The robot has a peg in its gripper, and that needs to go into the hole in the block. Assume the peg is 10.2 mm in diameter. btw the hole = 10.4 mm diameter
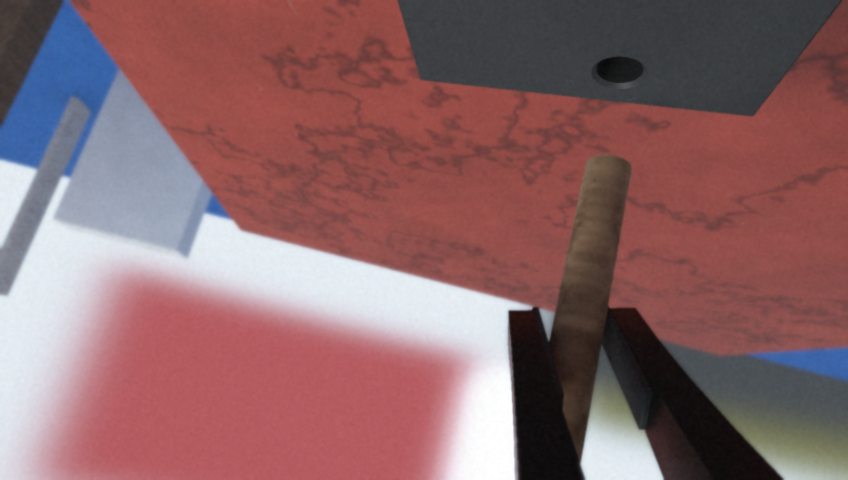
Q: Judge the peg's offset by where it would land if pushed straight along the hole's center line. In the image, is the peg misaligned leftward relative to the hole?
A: No

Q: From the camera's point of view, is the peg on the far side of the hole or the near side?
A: The far side

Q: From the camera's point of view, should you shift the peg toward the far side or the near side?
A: The near side

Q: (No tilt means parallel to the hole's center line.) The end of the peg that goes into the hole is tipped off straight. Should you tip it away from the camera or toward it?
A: toward

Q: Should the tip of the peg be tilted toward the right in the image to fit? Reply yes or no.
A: no

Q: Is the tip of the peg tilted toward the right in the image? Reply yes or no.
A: yes
